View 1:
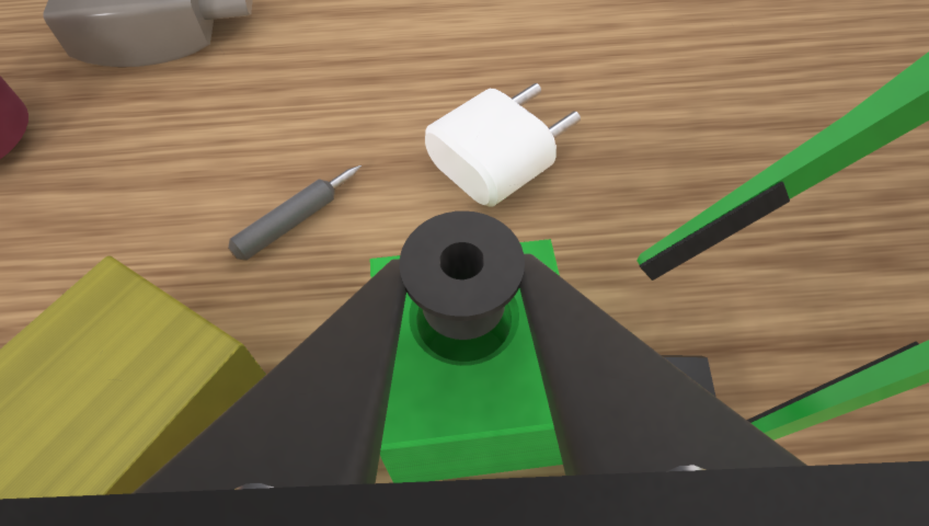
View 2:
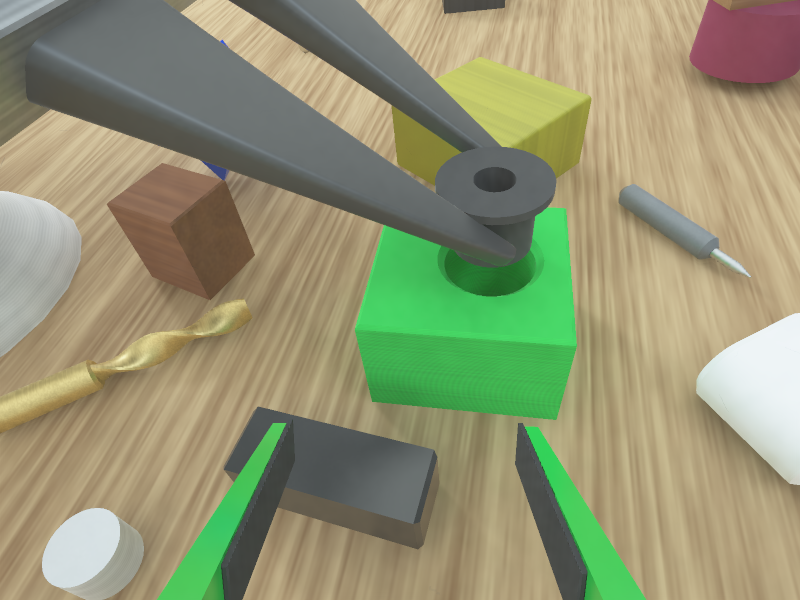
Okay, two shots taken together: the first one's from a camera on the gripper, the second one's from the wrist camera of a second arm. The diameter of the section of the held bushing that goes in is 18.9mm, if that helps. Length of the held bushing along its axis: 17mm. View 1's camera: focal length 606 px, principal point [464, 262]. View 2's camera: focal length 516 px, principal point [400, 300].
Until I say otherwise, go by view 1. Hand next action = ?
It's lined up and straight, so slide it straight in.
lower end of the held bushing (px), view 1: [463, 301]
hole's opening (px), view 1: [464, 314]
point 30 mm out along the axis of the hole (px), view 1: [461, 241]
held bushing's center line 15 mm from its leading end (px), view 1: [462, 266]
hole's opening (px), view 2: [490, 258]
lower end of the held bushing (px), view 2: [491, 239]
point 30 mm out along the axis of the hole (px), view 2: [496, 150]
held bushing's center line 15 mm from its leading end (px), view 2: [494, 187]
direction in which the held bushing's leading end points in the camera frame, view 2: [0.09, 0.67, 0.74]
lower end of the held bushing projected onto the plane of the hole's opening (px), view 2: [490, 258]
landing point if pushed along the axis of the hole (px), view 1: [464, 314]
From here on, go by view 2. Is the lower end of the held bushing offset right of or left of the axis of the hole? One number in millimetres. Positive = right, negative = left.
0.0
